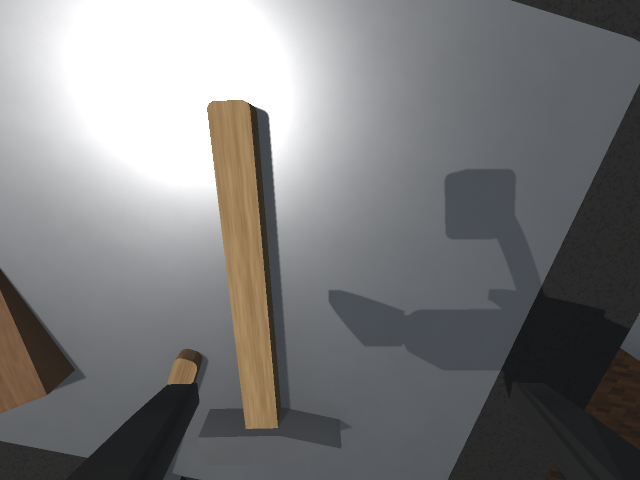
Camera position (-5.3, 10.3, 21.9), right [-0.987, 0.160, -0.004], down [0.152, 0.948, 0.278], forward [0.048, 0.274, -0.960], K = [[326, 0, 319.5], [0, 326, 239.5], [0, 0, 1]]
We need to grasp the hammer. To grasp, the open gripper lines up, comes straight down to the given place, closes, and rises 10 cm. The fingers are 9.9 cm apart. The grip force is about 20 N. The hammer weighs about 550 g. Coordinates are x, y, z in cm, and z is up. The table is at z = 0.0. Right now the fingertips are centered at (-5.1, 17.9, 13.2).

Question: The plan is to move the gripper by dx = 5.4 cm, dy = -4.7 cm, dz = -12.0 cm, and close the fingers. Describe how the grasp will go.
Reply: It swings in the fingers, since they grip too far from its center of mass.

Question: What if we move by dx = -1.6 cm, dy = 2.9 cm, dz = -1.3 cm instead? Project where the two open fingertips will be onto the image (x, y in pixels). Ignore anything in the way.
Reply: (271, 422) and (533, 421)

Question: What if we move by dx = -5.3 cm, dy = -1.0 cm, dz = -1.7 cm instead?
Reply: (353, 313) and (634, 312)

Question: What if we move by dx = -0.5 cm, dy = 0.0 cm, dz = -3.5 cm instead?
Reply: (241, 330) and (477, 329)
